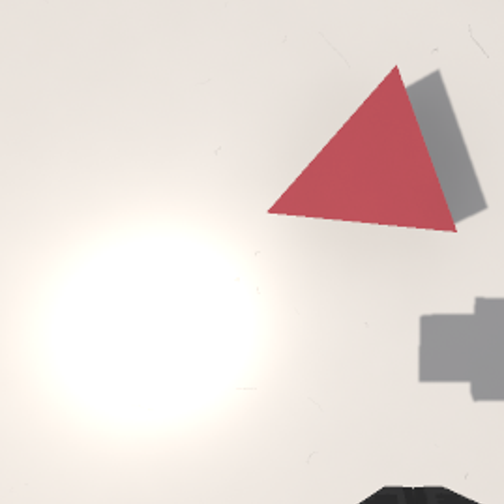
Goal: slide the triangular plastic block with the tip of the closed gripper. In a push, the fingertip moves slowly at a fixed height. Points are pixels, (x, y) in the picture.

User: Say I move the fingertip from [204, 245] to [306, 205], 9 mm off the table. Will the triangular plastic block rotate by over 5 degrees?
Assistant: No
